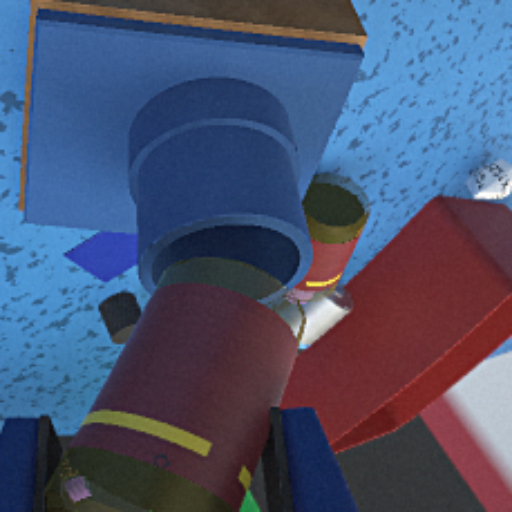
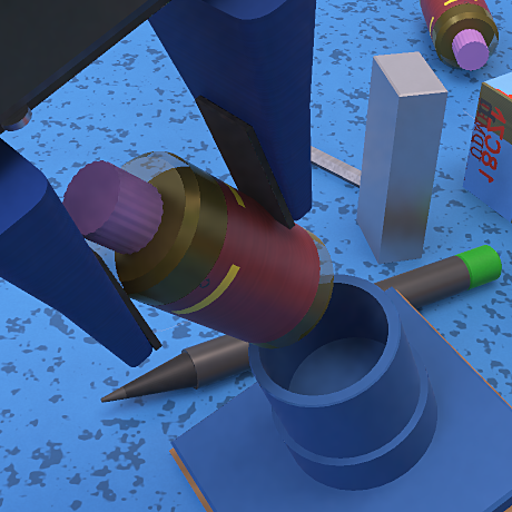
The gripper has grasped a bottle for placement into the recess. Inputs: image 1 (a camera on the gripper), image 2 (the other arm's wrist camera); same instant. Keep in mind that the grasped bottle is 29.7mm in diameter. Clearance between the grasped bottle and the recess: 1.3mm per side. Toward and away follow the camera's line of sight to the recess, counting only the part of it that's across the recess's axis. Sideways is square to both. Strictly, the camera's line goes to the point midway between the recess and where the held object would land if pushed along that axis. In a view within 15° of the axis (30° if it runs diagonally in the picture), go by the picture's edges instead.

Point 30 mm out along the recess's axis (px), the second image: (288, 262)
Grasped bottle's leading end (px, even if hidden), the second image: (284, 289)
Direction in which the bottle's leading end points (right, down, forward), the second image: [0.55, 0.29, 0.78]
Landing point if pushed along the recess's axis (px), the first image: (228, 246)
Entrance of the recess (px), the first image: (226, 269)
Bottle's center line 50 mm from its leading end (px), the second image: (143, 222)
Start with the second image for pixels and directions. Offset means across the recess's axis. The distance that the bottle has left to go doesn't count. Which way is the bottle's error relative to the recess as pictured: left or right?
Left
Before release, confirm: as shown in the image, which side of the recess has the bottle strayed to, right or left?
Left
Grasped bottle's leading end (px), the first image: (234, 298)
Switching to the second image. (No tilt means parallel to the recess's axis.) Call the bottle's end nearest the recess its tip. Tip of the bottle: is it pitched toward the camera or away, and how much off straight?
Away, 9.1°
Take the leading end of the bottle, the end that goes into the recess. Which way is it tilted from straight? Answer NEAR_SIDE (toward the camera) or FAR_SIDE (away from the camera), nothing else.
FAR_SIDE
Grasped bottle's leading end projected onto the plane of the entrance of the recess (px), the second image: (299, 319)
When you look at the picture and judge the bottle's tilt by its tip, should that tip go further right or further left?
The tip should go further left.
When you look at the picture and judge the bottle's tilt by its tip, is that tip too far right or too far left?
The tip is too far right.
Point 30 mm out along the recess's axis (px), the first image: (240, 393)
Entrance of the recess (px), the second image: (322, 336)
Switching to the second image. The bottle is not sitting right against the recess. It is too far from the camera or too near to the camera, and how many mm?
Too far from the camera, by 8 mm.
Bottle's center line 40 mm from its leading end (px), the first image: (154, 478)
